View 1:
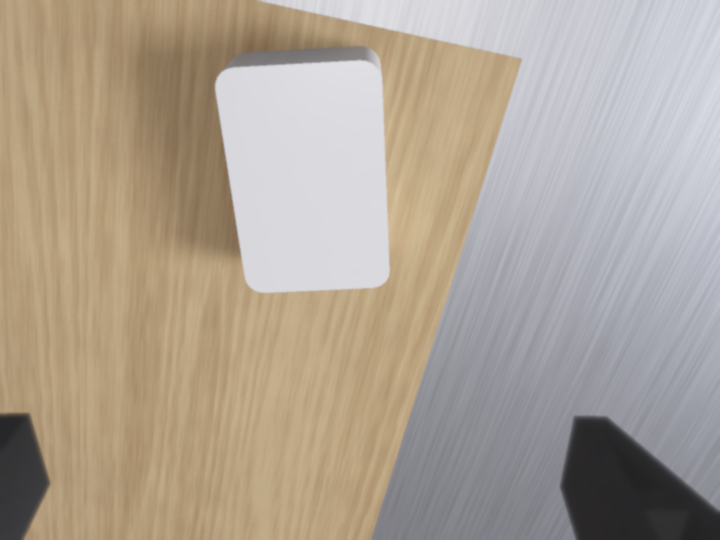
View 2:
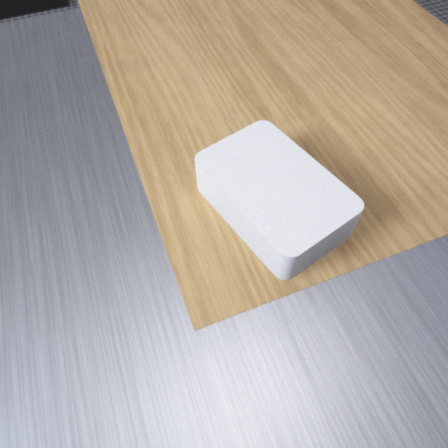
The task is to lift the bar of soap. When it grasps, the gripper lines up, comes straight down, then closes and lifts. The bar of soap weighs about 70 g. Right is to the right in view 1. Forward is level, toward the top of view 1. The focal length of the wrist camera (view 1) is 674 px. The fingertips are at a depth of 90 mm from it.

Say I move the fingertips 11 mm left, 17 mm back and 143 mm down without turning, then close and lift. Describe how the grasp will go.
It's held firmly, and lifts cleanly.

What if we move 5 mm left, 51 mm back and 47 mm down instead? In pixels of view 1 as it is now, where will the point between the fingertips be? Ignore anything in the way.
(304, 472)

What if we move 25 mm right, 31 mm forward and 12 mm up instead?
(546, 298)

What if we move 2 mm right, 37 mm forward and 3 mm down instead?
(307, 177)

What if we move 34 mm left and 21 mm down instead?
(101, 358)

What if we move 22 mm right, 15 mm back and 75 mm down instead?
(422, 274)

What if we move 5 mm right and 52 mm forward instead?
(338, 45)

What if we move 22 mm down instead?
(314, 353)
